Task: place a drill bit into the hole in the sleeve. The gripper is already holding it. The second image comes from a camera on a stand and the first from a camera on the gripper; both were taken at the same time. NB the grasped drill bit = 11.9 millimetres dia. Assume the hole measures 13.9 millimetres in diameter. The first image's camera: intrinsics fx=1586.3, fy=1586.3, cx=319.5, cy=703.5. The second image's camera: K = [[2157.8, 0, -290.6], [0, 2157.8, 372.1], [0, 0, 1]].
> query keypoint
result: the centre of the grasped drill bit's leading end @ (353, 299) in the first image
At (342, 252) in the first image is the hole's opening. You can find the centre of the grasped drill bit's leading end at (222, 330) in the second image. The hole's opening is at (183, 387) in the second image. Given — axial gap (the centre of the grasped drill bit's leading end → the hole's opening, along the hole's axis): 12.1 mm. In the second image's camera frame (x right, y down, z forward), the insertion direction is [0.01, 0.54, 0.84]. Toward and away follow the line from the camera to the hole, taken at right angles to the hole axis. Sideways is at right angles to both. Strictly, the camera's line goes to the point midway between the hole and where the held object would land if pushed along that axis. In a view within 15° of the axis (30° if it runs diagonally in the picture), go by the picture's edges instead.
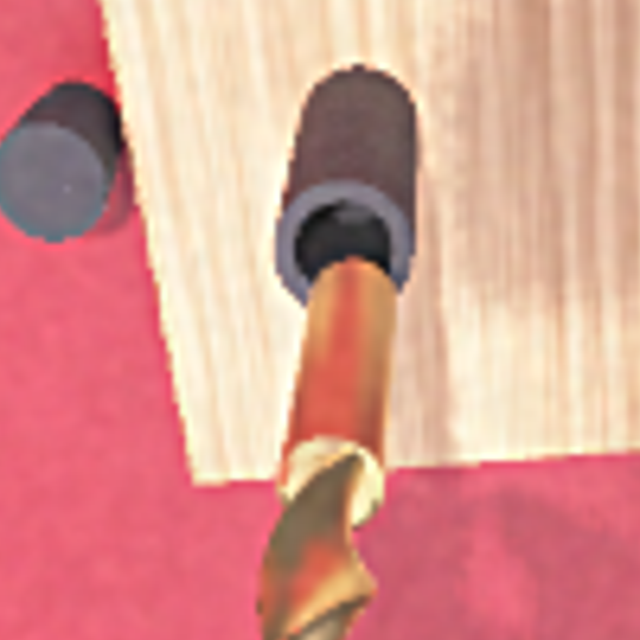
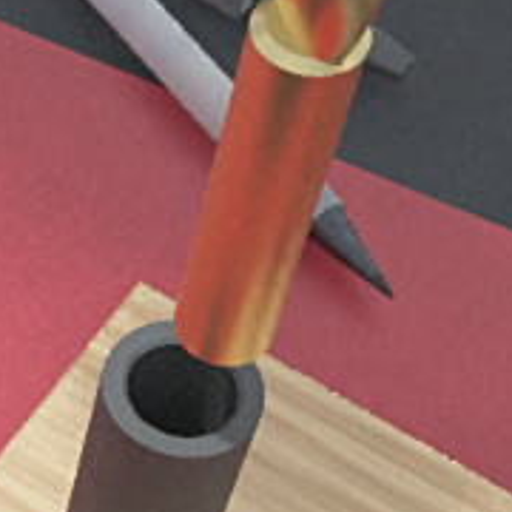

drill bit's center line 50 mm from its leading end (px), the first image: (331, 477)
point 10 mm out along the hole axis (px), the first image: (339, 281)
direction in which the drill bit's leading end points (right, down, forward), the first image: [0.07, -0.60, 0.80]
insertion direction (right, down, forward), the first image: [0.06, -0.61, 0.79]
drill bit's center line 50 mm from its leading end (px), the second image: (305, 46)
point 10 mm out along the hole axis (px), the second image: (197, 342)
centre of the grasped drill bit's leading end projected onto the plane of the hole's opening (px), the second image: (204, 384)
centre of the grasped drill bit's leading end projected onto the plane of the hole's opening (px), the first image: (357, 264)
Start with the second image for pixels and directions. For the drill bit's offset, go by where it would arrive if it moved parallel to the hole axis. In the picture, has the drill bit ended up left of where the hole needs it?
No
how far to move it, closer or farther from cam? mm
closer, 1 mm
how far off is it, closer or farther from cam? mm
farther, 1 mm
